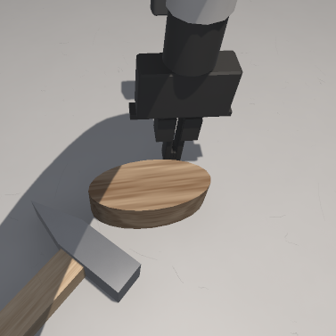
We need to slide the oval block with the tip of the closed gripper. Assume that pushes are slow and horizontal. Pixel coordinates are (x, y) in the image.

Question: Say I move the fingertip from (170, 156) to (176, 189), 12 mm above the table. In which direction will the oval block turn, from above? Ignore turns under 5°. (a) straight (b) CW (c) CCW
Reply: b
